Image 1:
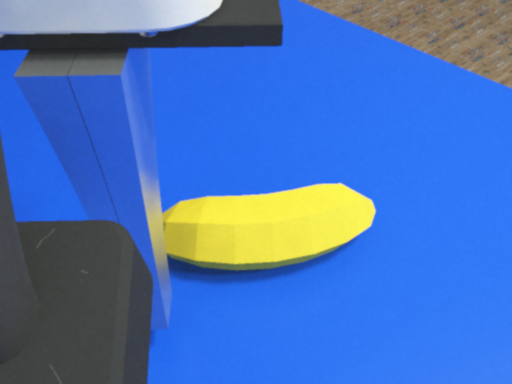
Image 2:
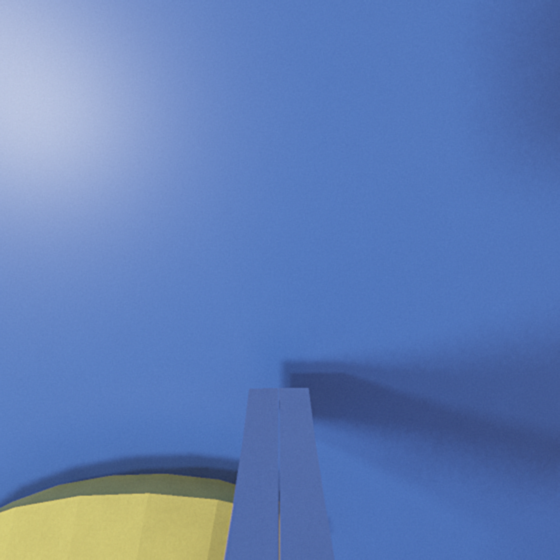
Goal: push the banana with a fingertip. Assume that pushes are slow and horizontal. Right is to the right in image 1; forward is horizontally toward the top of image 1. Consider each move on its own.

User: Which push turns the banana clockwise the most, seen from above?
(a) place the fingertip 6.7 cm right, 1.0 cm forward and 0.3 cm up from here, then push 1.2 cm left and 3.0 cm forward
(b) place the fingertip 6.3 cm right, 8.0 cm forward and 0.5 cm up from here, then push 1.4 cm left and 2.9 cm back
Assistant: (b)

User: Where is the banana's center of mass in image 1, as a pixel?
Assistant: [266, 227]

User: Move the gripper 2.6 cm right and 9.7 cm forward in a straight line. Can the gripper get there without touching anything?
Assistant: No

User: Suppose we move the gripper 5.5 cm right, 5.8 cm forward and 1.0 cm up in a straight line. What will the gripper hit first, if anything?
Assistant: The banana
